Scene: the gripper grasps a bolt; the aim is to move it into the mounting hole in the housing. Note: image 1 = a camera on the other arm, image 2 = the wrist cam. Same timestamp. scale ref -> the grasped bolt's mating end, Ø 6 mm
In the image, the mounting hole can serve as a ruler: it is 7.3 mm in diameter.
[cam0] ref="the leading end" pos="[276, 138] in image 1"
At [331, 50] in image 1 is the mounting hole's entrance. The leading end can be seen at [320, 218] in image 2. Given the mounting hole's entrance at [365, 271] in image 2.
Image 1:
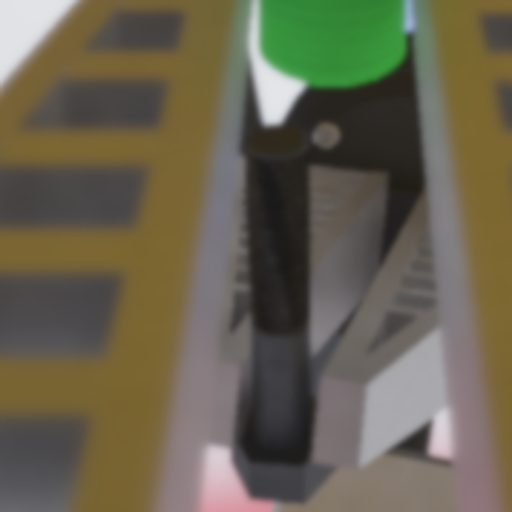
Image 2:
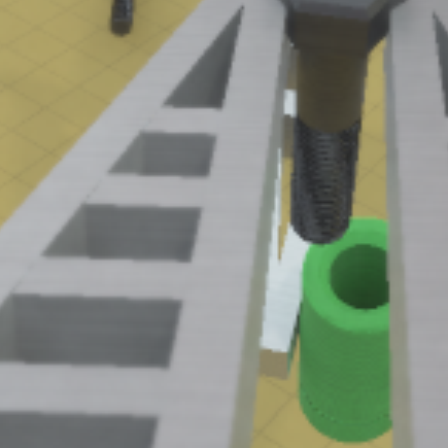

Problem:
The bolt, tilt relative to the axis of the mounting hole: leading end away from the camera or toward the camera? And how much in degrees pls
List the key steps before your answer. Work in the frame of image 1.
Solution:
Leading end at [276, 138]
30 mm back along its center line: [282, 400]
If it were straight, that would be at [278, 397]
The difference has a component of 3.3 px toward the camera
At about 7.54 px/mm, that's 3.3 / 7.54 = 0.4 mm
Its tail end leans asin(0.4 / 30) = 1° that way, so its leading end points away from the camera
So: Away, 1 degree
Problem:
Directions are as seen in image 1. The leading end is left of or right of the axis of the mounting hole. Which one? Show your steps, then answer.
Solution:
Leading end at [276, 138], mounting hole at [331, 50]
Gap along the axis ≈ 9.3 mm
Pushed straight in, it lands at [276, 48]
Its miss has a component of 55.7 px left
Scale that way ≈ 11.51 px/mm
Offset = 55.7 / 11.51 = 4.8 mm
So: Left
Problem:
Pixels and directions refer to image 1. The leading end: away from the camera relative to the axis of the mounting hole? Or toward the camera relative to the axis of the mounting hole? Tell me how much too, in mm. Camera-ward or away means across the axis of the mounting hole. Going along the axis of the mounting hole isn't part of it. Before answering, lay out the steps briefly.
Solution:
Image 1: leading end at [276, 138], mounting hole at [331, 50]
Image 2: leading end at [320, 218], mounting hole at [365, 271]
Let g be the gap along the axis, d the offset away from image 1's camera, and s the offset to the right in image 1
s ≈ -4.8 mm
In image 1 it looks 8.0 mm out along the axis: 0.87 g - 0.49 d - 0.01 s = 8.0
In image 2 it looks 4.4 mm out along the axis: 0.45 g - 0.89 d - 0.11 s = 4.4
Solving: g = 9.4 mm, d = 0.4 mm
So: Away, 0.4 mm
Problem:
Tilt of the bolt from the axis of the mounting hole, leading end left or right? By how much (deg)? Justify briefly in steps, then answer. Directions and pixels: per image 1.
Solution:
Leading end at [276, 138]
30 mm back along its center line: [282, 400]
If it were straight, that would be at [278, 397]
The difference has a component of 3.4 px right
At about 10.22 px/mm, that's 3.4 / 10.22 = 0.3 mm
Its tail end leans asin(0.3 / 30) = 1° that way, so its leading end points left
So: Left, 1 degree
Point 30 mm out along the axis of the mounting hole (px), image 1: [329, 324]
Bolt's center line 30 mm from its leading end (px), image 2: [334, 32]
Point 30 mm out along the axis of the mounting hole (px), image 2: [383, 109]
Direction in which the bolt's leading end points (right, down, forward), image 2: [-0.06, 0.62, 0.78]
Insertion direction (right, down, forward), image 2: [-0.05, 0.61, 0.79]
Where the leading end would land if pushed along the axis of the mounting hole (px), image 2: [317, 263]
